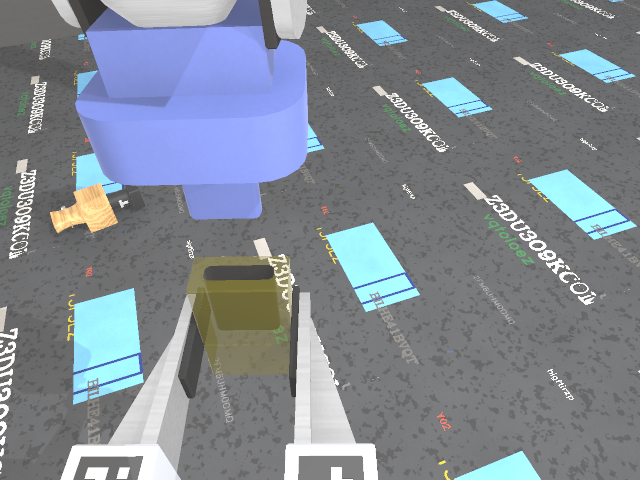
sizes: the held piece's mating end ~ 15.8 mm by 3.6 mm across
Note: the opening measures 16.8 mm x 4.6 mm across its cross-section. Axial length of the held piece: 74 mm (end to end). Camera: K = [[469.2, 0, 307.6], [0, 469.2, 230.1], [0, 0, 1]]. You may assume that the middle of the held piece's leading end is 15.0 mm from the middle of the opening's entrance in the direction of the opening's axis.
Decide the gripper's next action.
Move the held piece 4 mm closer to the camera. Then push it straight in.
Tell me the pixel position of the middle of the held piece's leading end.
[226, 213]
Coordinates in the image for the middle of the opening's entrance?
[238, 272]
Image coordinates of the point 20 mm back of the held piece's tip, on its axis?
[210, 135]
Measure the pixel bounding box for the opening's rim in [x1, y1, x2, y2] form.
[203, 265, 274, 280]
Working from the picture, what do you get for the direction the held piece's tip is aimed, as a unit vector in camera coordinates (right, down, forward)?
[0.04, 0.73, 0.69]
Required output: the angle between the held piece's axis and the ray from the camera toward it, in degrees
50
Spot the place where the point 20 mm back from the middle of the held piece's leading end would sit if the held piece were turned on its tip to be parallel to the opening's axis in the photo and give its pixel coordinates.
[211, 135]
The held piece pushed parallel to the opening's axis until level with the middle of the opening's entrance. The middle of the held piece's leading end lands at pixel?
[236, 260]
